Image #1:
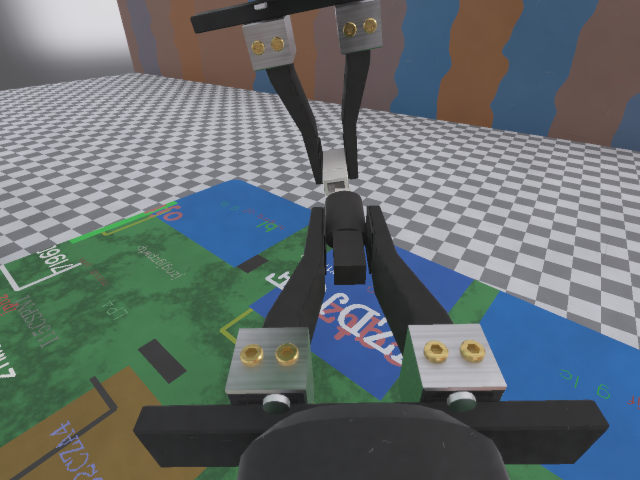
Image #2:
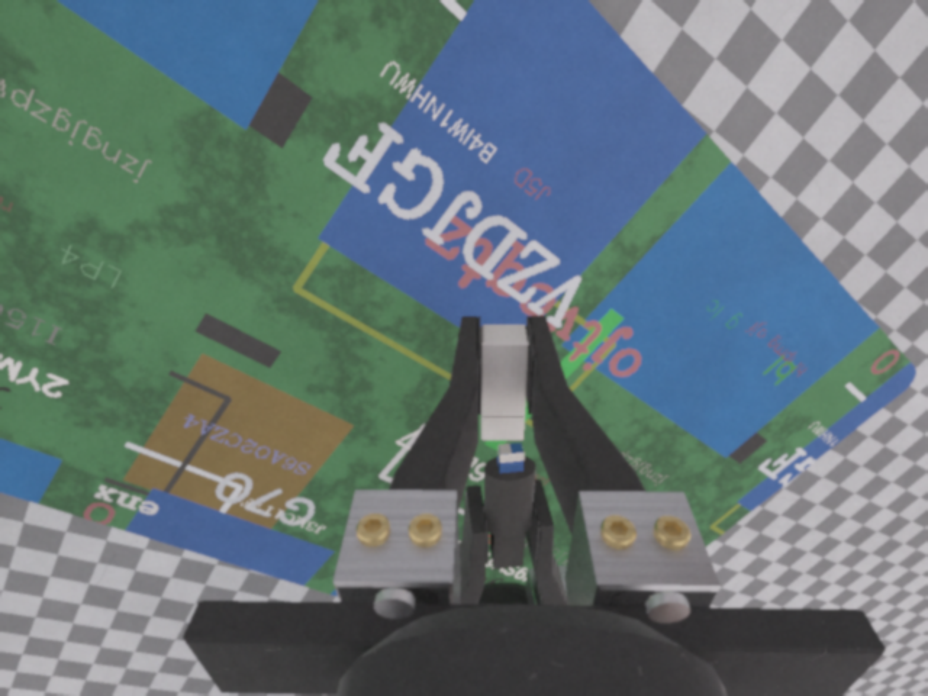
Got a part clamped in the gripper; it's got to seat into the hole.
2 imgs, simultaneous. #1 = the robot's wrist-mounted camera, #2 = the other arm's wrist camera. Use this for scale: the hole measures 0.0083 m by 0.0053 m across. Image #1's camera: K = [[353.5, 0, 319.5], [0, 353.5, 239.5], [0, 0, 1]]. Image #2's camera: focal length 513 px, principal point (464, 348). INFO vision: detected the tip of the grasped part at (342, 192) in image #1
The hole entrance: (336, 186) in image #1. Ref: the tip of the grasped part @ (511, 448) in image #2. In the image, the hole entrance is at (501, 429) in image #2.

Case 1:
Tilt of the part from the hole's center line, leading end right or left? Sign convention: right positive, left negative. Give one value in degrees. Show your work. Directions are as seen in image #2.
Leading end at (511, 448)
50 mm back along its center line: (506, 547)
If it were straight, that would be at (506, 547)
The difference has a component of 0.0 px left
At about 2.81 px/mm, that's 0.0 / 2.81 = 0.0 mm
Its rear end leans asin(0.0 / 50) = 0° that way
Answer: 0
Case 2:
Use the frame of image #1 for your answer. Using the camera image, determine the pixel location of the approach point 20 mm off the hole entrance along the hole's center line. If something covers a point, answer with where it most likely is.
(337, 209)
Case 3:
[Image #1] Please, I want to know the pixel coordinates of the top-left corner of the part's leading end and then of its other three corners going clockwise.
(334, 188), (350, 187), (350, 195), (334, 196)
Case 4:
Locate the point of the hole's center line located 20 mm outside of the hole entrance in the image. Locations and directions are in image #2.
(500, 475)
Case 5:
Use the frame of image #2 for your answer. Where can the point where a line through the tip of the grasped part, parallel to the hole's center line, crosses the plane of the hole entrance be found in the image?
(511, 431)
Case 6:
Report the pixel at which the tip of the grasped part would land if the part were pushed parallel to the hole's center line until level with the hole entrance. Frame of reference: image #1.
(342, 184)
